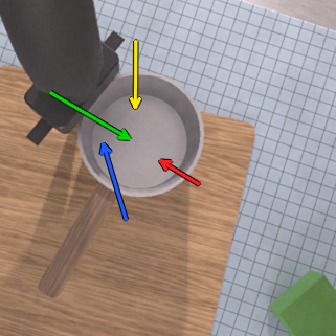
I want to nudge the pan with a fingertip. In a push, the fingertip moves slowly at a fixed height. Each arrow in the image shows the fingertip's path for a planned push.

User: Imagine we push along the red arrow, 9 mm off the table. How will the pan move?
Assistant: It slides along with almost no turn.
